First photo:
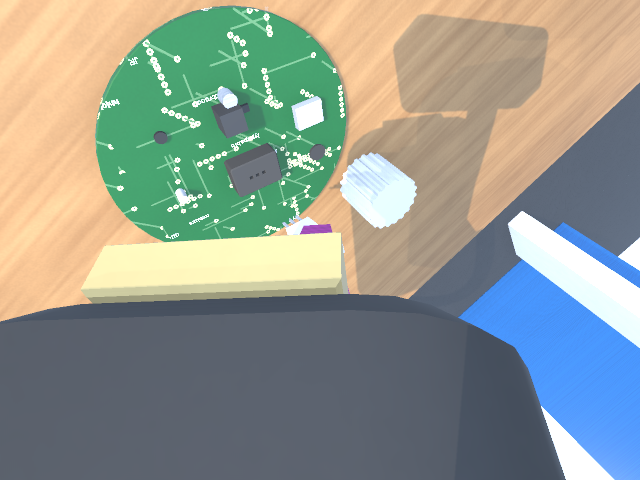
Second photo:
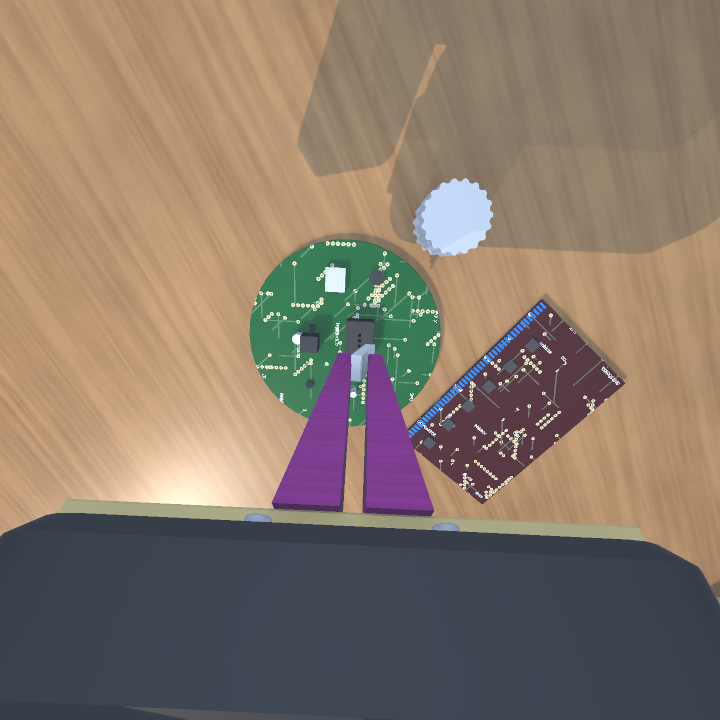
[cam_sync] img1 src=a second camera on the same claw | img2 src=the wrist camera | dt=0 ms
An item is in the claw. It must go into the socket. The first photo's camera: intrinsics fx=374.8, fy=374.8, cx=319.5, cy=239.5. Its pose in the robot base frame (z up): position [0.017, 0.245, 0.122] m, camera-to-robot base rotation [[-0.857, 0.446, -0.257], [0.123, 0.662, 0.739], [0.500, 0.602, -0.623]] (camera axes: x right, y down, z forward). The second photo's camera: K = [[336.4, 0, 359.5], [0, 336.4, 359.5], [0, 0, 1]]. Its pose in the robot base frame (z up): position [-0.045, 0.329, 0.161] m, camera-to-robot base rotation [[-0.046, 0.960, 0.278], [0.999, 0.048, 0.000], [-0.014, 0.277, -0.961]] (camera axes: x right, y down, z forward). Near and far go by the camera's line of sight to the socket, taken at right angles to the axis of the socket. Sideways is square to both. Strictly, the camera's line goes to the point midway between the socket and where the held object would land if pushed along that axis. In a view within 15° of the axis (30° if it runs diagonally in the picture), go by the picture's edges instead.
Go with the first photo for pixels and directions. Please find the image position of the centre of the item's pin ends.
(290, 219)

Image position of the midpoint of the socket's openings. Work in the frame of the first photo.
(258, 175)

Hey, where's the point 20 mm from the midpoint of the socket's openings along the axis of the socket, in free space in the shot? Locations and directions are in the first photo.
(281, 204)

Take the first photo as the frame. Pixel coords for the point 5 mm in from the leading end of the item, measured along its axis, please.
(296, 225)

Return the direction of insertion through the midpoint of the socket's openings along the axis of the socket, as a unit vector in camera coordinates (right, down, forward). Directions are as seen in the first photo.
[-0.50, -0.60, 0.62]

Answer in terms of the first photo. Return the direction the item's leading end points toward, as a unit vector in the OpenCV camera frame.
[-0.50, -0.41, 0.76]

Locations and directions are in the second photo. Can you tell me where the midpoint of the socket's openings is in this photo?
(359, 340)

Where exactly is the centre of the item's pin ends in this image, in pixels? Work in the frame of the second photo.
(373, 352)

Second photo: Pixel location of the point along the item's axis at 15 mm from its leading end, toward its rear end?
(364, 360)

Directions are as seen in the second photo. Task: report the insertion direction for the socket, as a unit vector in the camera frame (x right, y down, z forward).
[0.01, -0.28, 0.96]

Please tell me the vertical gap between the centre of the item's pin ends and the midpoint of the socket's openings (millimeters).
23

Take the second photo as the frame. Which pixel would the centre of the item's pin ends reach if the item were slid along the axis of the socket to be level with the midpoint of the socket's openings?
(372, 339)

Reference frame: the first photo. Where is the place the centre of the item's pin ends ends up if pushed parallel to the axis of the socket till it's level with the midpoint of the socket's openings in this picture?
(263, 186)

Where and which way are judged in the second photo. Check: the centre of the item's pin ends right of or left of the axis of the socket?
Right

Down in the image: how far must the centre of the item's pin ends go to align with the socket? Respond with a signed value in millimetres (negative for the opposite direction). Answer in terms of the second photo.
0

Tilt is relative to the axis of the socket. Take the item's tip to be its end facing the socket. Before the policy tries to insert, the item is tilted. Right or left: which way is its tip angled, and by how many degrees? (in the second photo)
Right, 13.0 degrees

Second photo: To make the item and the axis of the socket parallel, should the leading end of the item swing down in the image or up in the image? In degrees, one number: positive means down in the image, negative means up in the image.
-3.5

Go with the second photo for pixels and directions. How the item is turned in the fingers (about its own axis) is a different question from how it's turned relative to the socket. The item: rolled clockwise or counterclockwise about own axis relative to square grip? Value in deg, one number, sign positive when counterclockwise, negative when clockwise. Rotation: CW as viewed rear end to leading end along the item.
-0.3
